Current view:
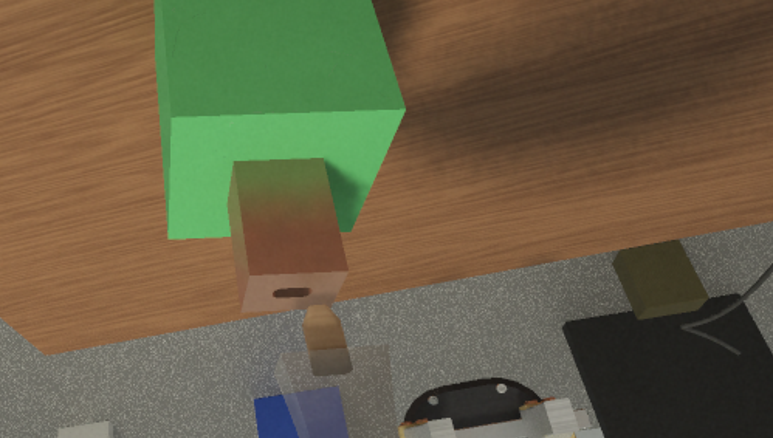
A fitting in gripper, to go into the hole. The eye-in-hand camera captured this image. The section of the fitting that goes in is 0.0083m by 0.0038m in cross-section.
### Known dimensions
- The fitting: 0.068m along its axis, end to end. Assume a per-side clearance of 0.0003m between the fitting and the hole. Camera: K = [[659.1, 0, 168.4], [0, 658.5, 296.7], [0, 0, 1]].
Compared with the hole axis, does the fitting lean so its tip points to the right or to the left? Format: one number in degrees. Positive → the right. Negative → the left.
-2.3
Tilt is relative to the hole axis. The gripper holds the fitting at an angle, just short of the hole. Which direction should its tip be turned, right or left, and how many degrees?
Right, 2.3 degrees
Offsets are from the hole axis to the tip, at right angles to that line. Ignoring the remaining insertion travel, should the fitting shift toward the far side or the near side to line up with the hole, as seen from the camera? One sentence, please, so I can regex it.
It should shift toward the near side.
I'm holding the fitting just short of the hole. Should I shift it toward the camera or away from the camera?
I should shift it toward the camera.
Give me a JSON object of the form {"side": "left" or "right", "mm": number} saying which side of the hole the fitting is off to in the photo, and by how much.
{"side": "right", "mm": 5}
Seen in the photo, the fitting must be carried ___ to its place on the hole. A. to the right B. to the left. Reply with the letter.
B
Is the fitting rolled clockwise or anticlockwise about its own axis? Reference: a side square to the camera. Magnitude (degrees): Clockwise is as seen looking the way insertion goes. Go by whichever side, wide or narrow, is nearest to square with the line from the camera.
Clockwise, 18.0 deg
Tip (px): (317, 307)
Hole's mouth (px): (292, 292)
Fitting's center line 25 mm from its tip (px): (343, 415)
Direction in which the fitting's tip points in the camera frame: [-0.10, -0.86, 0.50]
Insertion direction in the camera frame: [-0.06, -0.87, 0.48]
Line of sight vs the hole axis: 62.0 deg
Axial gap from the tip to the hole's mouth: 4 mm
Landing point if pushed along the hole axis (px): (314, 292)
